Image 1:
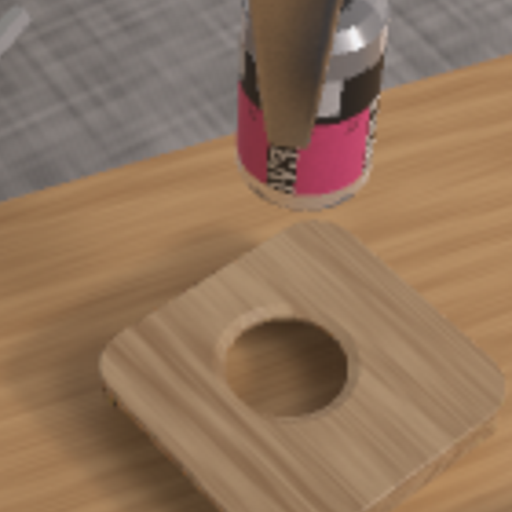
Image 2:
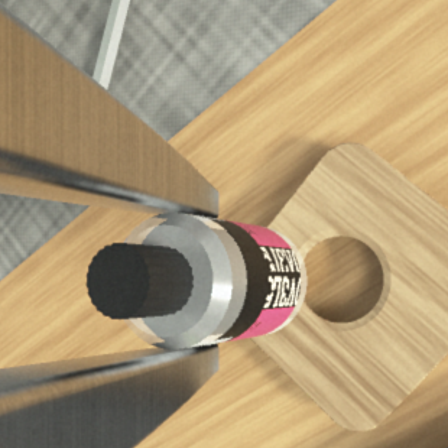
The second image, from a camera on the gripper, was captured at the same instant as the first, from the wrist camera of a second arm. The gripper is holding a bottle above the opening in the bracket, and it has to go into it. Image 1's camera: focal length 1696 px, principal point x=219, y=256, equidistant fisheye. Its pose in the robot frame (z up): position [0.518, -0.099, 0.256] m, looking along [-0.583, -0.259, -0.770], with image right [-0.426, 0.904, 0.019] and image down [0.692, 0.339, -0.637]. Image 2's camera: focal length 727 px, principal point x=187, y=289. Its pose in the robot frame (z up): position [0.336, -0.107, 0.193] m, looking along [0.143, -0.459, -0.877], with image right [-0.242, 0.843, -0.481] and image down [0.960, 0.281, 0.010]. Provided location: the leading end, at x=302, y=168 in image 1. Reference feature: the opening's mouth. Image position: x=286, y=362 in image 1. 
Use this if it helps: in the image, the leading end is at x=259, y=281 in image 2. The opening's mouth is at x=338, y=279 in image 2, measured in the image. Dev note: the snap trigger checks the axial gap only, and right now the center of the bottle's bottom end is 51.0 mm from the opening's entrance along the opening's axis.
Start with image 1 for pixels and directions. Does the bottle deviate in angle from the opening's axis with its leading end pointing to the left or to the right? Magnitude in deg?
0°
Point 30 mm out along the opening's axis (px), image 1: x=295, y=254
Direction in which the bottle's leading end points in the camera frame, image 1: [-0.02, 0.64, 0.77]
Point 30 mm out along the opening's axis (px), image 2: x=297, y=279
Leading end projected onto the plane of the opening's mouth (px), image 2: x=338, y=281
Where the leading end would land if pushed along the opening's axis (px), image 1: x=286, y=363
